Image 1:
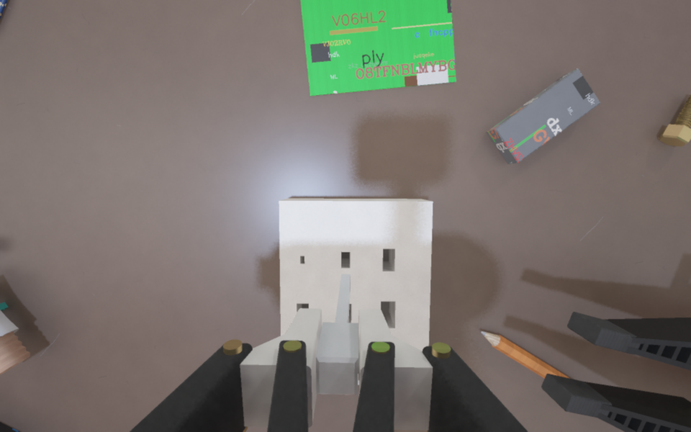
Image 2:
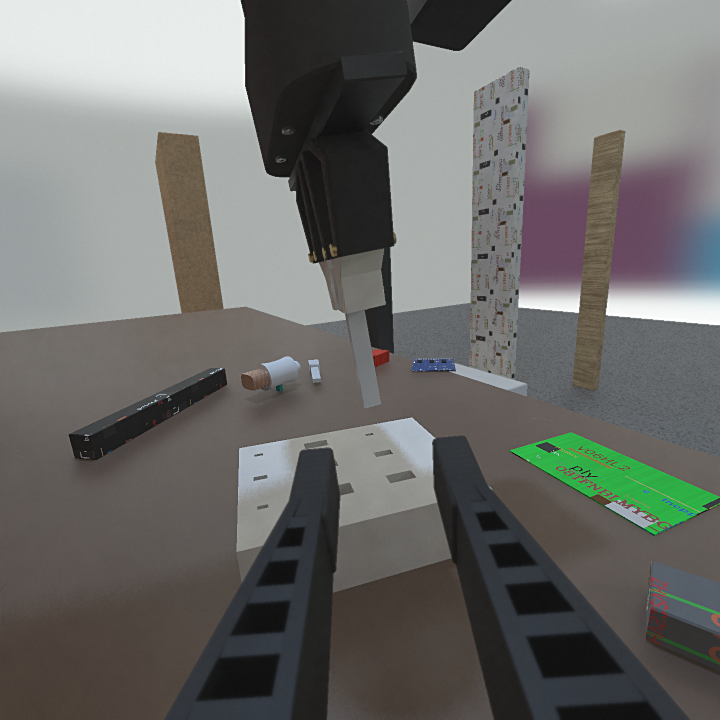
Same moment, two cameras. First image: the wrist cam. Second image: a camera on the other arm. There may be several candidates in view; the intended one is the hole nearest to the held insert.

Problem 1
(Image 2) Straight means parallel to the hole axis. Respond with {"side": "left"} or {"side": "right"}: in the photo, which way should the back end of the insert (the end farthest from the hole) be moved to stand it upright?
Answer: {"side": "right"}
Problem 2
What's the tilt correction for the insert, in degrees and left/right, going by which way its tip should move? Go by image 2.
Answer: 7° left
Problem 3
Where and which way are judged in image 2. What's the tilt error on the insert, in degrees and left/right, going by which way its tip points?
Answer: 7° right
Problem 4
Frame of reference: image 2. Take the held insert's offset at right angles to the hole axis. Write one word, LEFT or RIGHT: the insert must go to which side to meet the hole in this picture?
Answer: RIGHT
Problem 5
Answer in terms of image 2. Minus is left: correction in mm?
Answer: 4.5 mm
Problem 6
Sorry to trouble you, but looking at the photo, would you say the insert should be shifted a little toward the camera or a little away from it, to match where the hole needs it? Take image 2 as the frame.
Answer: away
